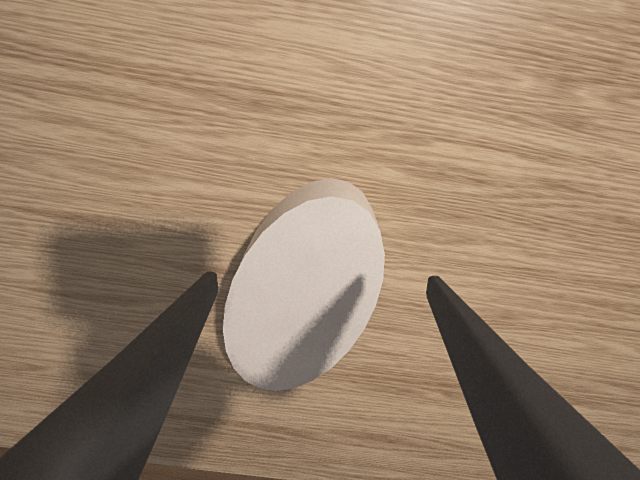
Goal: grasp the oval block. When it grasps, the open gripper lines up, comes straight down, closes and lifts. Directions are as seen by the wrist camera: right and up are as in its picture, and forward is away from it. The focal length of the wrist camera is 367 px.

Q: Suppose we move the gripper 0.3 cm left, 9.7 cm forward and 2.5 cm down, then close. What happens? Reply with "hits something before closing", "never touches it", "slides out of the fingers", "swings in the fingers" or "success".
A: hits something before closing

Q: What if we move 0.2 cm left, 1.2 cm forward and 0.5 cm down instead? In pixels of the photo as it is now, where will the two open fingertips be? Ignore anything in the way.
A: [220, 290] and [412, 293]

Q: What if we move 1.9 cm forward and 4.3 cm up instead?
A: [230, 171] and [413, 174]

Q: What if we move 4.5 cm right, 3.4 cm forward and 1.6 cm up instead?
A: [336, 238] and [503, 241]
